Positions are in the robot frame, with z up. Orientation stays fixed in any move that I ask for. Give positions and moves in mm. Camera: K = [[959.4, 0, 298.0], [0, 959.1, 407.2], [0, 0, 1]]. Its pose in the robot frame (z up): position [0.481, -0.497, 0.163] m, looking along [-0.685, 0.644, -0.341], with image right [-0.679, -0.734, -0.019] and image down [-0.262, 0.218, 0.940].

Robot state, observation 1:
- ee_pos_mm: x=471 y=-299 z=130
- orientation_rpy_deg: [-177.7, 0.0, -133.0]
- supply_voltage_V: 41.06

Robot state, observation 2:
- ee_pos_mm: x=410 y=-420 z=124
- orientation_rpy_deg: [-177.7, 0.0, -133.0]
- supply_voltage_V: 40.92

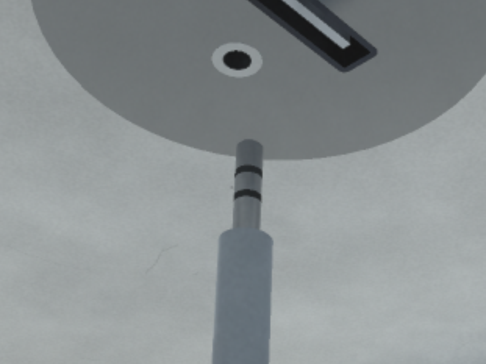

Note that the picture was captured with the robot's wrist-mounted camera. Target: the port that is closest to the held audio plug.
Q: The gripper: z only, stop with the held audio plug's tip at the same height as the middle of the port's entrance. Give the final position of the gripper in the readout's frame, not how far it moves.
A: x=410 y=-420 z=111

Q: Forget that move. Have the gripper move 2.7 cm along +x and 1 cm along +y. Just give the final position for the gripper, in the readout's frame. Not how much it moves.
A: x=437 y=-410 z=124

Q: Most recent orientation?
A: [-177.7, 0.0, -133.0]

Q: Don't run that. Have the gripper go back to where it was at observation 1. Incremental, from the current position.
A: x=61 y=121 z=6
